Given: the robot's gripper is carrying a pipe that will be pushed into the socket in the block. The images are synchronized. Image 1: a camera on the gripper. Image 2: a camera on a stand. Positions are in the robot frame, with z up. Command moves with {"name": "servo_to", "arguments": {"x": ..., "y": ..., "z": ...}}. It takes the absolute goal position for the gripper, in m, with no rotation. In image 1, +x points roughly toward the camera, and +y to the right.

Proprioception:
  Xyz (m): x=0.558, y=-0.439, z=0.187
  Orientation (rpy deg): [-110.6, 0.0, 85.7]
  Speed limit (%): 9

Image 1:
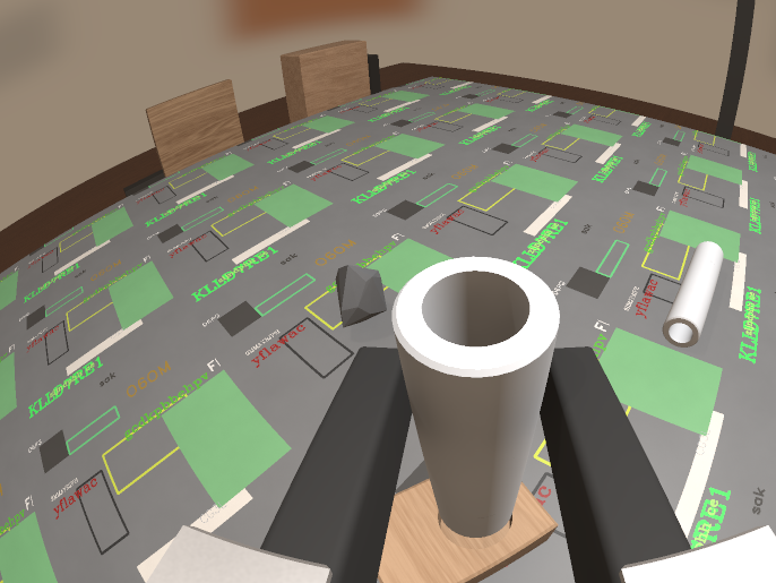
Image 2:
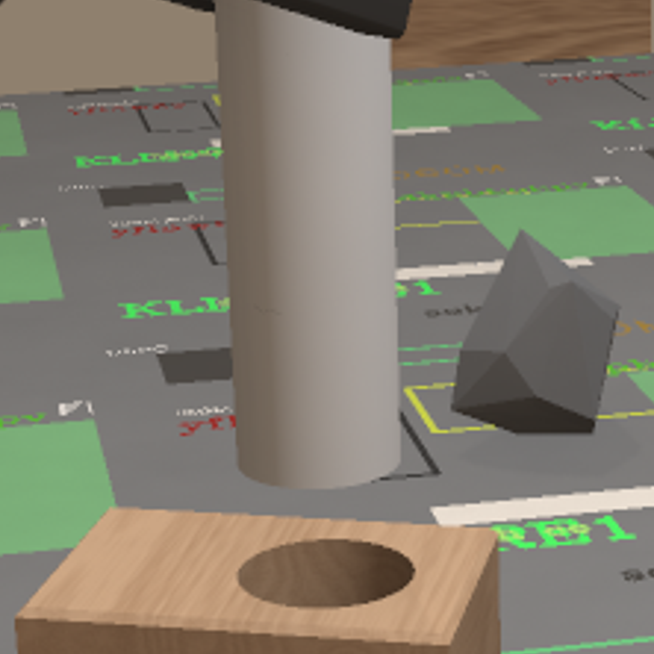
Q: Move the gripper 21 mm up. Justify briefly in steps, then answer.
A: Now at x=0.558, y=-0.439, z=0.187
Move by x=0.000, y=0.000, z=0.021
x: 0.558 + 0.000 = 0.558
y: -0.439 + 0.000 = -0.439
z: 0.187 + 0.021 = 0.208
So: {"name": "servo_to", "arguments": {"x": 0.558, "y": -0.439, "z": 0.208}}

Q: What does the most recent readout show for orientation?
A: [-110.6, 0.0, 85.7]

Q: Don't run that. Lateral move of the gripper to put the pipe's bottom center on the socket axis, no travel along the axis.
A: {"name": "servo_to", "arguments": {"x": 0.557, "y": -0.439, "z": 0.187}}
